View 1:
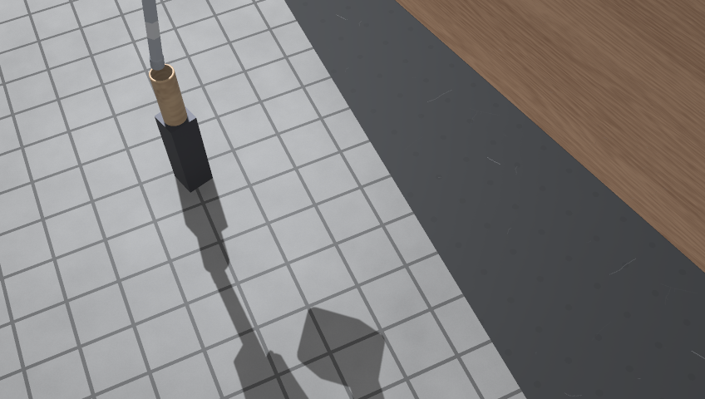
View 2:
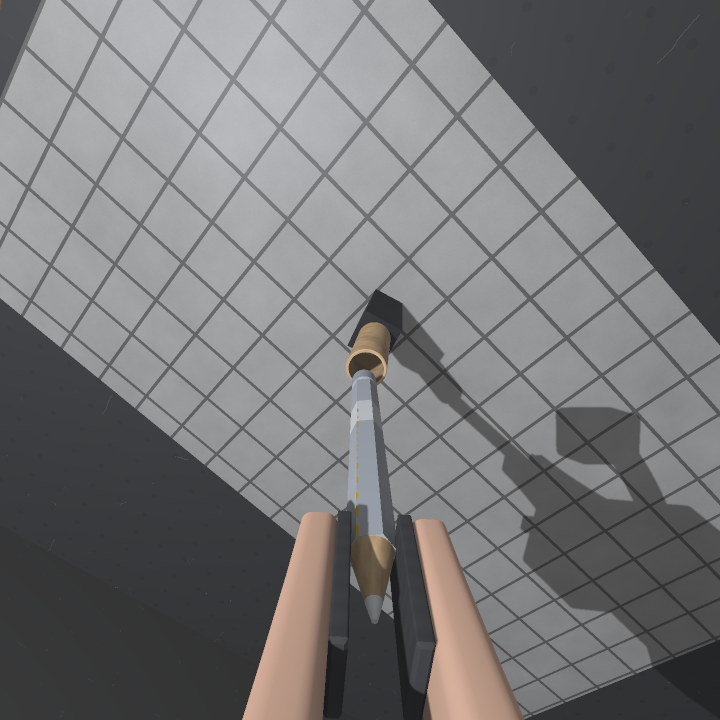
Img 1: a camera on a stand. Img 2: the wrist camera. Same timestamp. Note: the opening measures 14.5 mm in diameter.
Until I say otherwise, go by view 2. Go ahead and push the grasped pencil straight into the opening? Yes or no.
No. Tilt the grasped pencil's tail end 6.0° left and 3.8° farther from the camera, pivoting on its leading end. Then slide it straight in.
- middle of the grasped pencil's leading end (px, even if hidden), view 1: (157, 66)
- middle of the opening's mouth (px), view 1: (161, 72)
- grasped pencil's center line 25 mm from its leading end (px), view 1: (153, 38)
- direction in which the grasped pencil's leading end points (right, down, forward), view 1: [-0.10, 0.55, 0.83]
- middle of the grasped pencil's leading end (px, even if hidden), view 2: (364, 379)
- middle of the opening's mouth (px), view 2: (366, 369)
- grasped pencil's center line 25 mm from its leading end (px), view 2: (365, 407)
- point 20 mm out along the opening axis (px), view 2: (360, 389)
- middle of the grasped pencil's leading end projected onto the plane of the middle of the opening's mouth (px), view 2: (365, 372)
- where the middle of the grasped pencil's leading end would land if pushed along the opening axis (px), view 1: (160, 74)

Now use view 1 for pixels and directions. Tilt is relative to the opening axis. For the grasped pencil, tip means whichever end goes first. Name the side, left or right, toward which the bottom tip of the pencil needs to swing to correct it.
right

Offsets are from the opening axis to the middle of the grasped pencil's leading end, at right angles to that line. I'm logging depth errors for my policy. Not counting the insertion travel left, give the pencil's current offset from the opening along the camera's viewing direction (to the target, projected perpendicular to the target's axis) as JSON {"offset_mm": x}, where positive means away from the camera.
{"offset_mm": -1.1}

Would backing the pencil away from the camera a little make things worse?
No
